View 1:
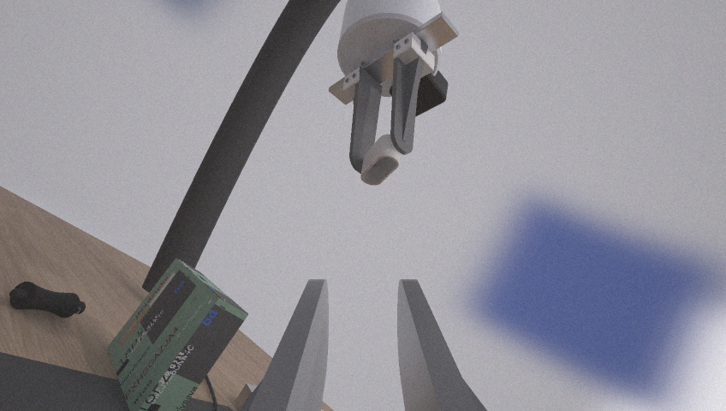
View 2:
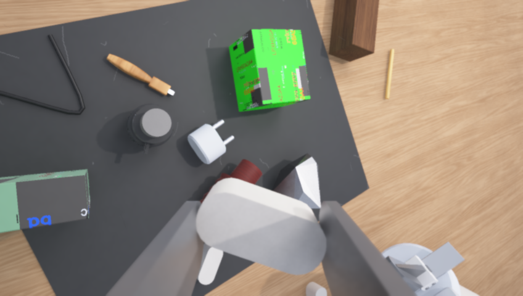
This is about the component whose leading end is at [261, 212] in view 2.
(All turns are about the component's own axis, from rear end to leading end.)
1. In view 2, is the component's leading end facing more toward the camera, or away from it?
away
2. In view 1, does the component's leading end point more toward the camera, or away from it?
toward
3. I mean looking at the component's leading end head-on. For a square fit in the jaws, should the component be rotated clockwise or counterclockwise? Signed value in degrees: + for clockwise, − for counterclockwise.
+20
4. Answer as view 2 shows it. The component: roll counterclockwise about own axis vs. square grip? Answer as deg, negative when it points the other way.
-20
